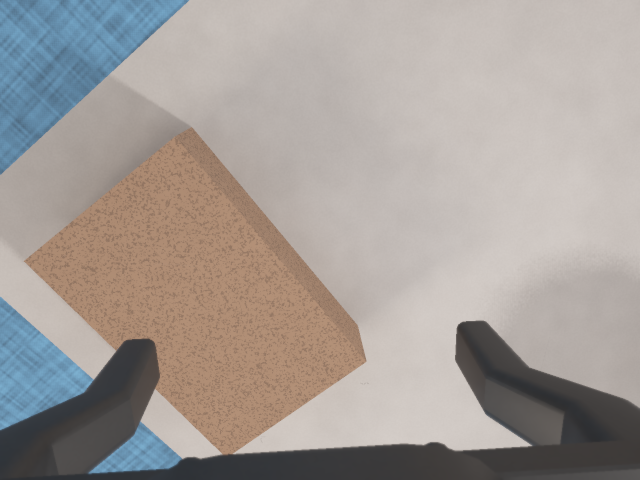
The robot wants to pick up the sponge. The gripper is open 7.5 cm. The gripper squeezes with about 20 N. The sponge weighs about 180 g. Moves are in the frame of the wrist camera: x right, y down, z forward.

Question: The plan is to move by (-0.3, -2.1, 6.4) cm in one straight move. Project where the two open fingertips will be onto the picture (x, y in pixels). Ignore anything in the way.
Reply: (202, 265) and (403, 255)

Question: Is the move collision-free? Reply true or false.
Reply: false

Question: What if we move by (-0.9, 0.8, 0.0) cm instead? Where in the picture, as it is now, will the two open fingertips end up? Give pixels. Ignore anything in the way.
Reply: (121, 394) and (420, 377)

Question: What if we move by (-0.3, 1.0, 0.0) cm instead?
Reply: (147, 401) and (445, 384)

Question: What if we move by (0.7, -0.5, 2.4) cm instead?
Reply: (207, 326) and (460, 313)

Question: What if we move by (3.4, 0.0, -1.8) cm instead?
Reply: (290, 379) and (631, 360)
